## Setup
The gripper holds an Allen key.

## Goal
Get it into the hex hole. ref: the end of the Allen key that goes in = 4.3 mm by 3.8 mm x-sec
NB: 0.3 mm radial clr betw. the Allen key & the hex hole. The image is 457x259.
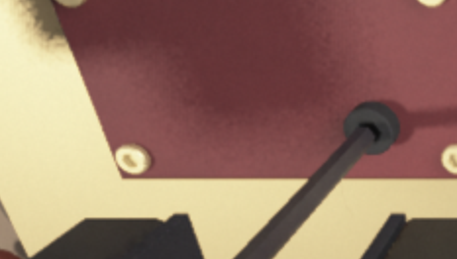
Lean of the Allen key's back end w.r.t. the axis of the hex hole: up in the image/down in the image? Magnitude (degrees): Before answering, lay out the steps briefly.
Leading end at (365, 136)
30 mm back along its center line: (307, 199)
If it were straight, that would be at (307, 199)
The difference has a component of 0.0 px up in the image
At about 5.44 px/mm, that's 0.0 / 5.44 = 0.0 mm
Its back end leans asin(0.0 / 30) = 0° that way
Answer: 0 deg
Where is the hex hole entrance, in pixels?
(367, 133)
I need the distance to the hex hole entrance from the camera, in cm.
18.2 cm
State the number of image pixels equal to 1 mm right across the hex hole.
4.8
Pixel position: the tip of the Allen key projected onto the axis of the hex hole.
(365, 136)
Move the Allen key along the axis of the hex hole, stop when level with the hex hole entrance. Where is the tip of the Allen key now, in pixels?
(367, 133)
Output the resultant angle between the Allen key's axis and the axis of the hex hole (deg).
0
